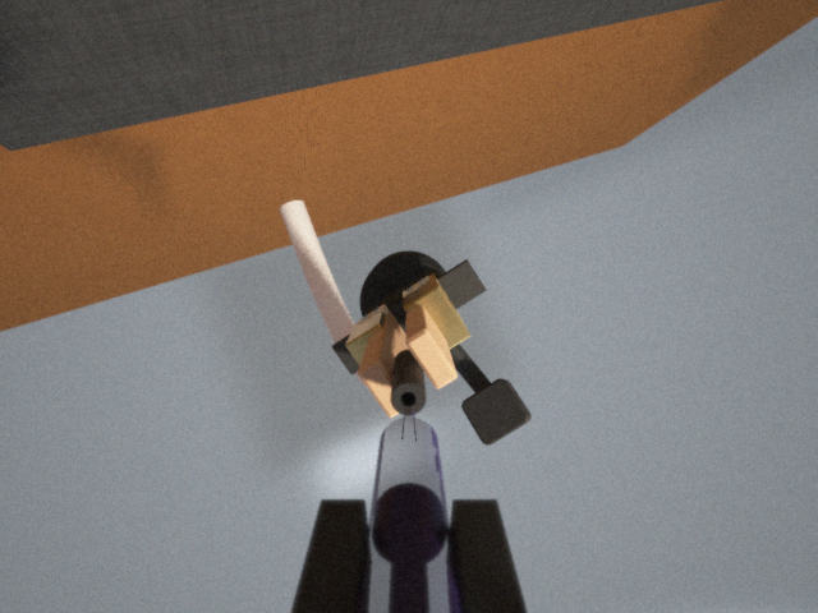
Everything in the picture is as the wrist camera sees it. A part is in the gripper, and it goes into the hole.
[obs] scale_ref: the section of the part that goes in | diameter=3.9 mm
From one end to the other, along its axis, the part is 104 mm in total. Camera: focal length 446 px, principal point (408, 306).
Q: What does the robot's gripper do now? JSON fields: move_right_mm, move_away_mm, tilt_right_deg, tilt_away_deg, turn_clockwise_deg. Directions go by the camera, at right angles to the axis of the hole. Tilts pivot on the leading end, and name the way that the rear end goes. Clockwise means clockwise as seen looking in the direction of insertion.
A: {"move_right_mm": -0.2, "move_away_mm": 0.4, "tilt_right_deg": 0, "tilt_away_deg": 0, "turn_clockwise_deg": 0}
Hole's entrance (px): (408, 399)
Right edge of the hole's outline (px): (416, 399)
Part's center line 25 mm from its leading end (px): (409, 455)
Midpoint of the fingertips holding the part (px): (409, 533)
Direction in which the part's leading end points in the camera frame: [0.00, -0.19, 0.98]
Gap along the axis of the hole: 10.9 mm
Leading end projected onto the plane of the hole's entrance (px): (409, 397)
